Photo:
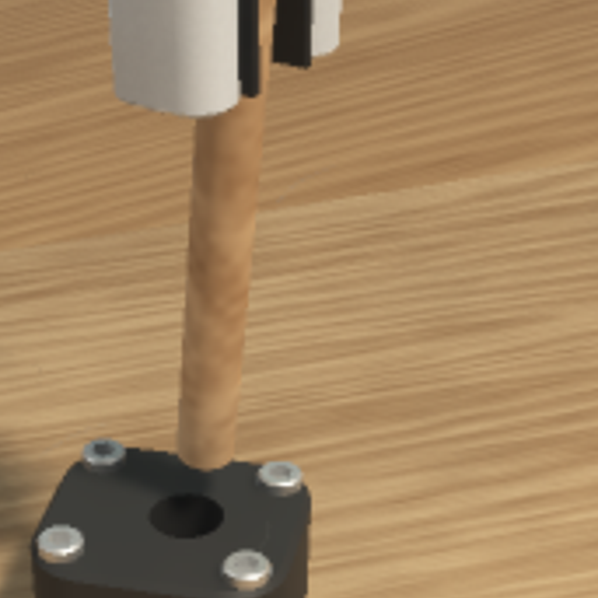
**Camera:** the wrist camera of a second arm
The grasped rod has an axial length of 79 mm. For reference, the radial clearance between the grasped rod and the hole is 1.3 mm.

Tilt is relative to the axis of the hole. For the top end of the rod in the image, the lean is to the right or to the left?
right
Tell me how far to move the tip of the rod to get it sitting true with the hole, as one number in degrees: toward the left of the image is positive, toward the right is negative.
-3.5°
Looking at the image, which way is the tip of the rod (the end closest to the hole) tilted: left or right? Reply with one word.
left
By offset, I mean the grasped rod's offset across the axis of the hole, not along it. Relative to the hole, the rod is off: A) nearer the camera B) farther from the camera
B
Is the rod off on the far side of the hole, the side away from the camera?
Yes
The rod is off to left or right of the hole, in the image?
Right
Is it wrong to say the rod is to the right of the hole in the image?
No
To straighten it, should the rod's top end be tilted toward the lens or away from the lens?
Away from the lens, 7.3 degrees.
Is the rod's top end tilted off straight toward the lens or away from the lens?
Toward the lens, 7.3 degrees.
